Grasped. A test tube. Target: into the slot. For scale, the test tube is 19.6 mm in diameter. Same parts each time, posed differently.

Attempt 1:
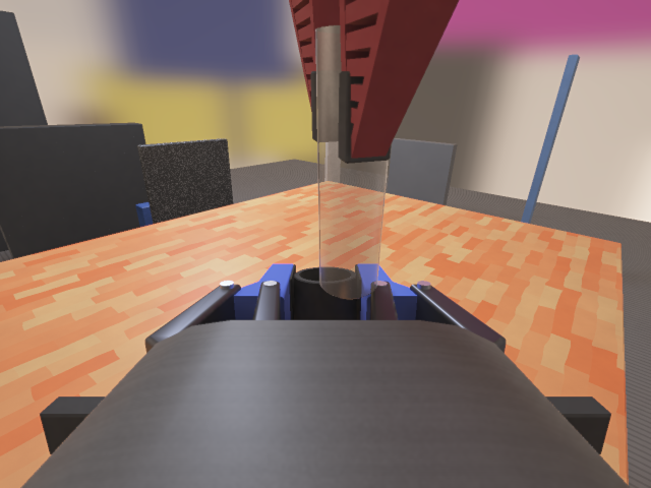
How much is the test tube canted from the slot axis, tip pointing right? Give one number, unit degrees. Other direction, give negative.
-1
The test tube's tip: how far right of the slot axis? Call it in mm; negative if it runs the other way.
9
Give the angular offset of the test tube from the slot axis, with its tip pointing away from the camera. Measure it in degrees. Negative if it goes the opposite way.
19

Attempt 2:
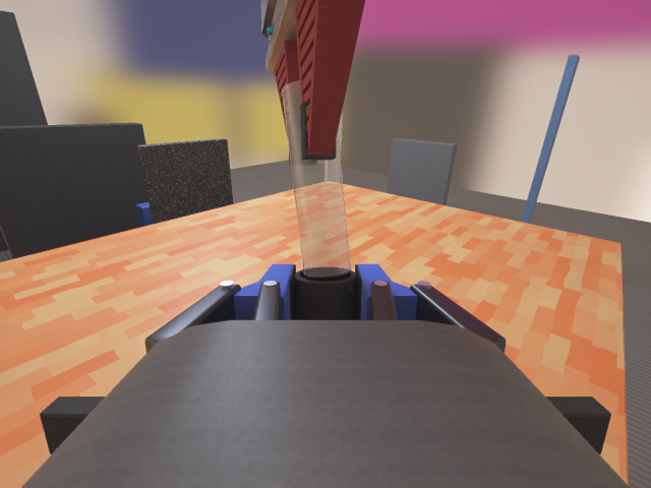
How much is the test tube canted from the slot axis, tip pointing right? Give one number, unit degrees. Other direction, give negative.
6
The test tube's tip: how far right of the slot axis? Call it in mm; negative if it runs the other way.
1
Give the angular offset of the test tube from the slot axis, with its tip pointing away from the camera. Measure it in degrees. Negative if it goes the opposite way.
-1
